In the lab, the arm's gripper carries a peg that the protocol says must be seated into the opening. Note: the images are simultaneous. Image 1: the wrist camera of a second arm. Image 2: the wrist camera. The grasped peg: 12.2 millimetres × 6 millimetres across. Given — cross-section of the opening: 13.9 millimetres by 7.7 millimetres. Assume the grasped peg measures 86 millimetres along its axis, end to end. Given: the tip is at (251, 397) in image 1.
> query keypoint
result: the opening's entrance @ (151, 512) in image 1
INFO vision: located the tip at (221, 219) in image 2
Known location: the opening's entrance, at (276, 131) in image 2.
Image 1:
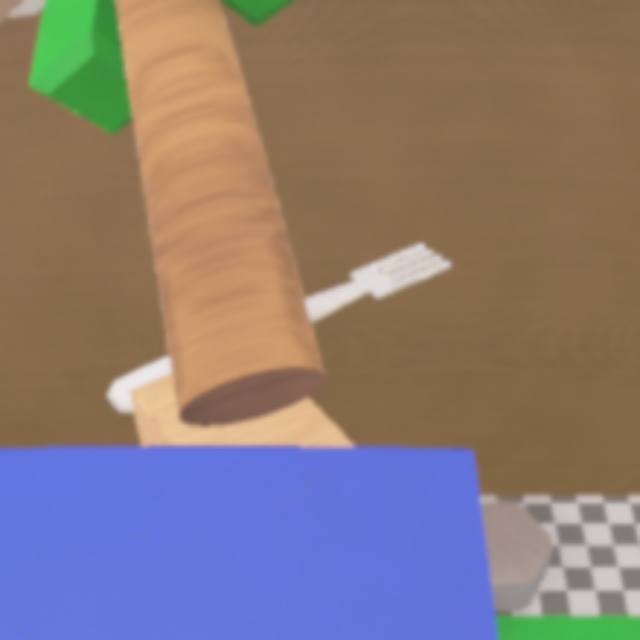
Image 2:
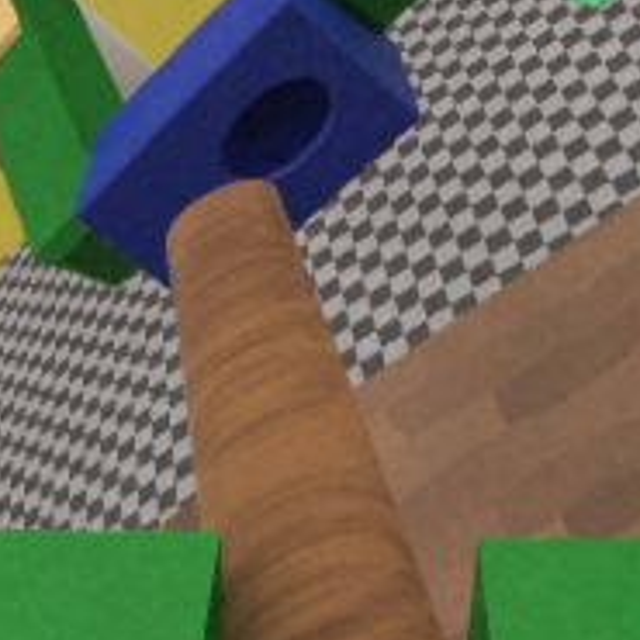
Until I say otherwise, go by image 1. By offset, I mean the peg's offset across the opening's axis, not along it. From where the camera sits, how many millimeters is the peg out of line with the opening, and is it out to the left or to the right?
8 mm, to the right
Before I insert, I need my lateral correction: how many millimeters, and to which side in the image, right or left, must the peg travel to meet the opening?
8 mm, left
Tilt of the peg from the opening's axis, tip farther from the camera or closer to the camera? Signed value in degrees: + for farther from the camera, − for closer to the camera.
-1
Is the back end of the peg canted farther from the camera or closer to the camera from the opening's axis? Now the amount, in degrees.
Farther, 1°
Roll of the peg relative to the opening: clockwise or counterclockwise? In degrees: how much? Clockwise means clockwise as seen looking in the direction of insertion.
Clockwise, 18°
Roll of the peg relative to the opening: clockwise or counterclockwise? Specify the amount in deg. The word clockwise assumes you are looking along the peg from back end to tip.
Clockwise, 18°
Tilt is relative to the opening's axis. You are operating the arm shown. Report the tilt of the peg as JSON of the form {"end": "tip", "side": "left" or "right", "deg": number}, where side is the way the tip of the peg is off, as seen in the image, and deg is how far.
{"end": "tip", "side": "right", "deg": 8}
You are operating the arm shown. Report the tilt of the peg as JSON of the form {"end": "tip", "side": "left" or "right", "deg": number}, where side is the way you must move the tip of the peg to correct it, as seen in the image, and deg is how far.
{"end": "tip", "side": "left", "deg": 8}
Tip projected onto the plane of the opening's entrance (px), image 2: (224, 176)
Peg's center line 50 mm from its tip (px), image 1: (177, 50)
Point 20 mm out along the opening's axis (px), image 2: (280, 214)
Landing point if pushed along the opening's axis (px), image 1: (253, 509)
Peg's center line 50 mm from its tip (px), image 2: (289, 499)
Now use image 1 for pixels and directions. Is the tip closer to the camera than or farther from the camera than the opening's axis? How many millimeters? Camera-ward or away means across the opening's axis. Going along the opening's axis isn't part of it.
Closer, 1 mm
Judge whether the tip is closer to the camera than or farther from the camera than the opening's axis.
Closer
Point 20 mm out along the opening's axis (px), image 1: (160, 310)
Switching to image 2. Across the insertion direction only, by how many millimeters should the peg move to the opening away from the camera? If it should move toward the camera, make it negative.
-5 mm
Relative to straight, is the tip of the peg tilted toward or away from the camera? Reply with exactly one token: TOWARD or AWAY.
AWAY
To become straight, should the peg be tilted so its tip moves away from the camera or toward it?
It should be tilted so its tip moves toward the camera.
